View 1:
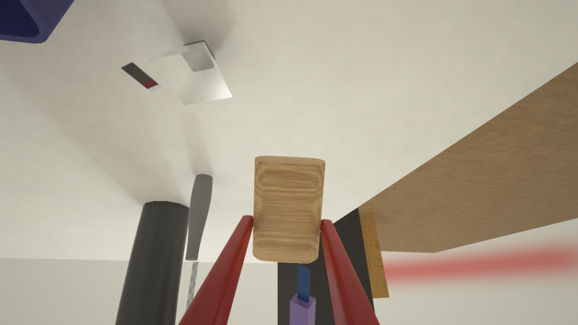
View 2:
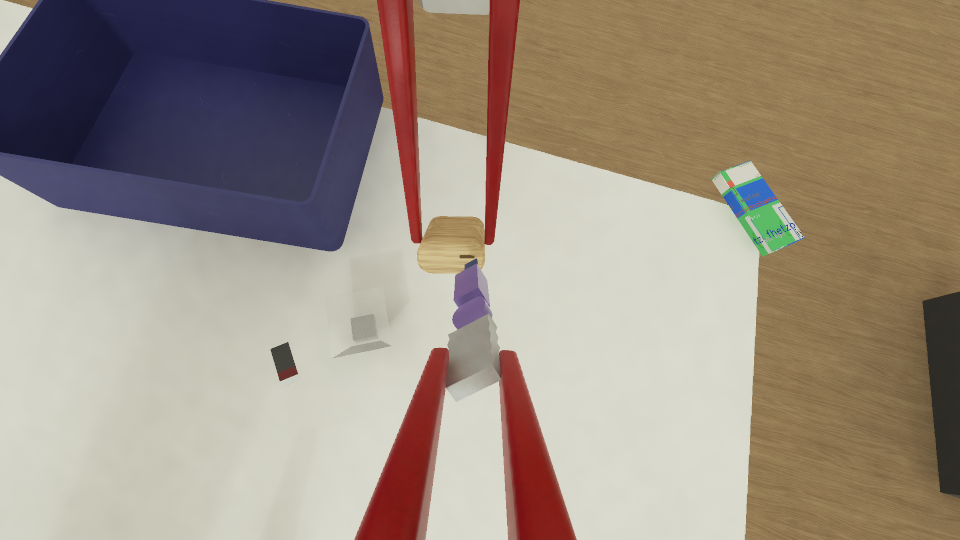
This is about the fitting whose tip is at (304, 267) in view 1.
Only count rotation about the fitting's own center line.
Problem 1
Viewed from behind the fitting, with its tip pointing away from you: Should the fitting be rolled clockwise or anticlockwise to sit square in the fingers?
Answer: clockwise
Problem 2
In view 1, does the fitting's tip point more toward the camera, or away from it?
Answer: toward
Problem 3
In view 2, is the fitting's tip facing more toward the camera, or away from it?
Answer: away
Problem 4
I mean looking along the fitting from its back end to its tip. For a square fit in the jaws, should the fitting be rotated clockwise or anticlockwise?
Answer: clockwise
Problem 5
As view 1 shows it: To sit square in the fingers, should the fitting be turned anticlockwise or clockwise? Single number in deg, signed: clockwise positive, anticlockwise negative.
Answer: -32
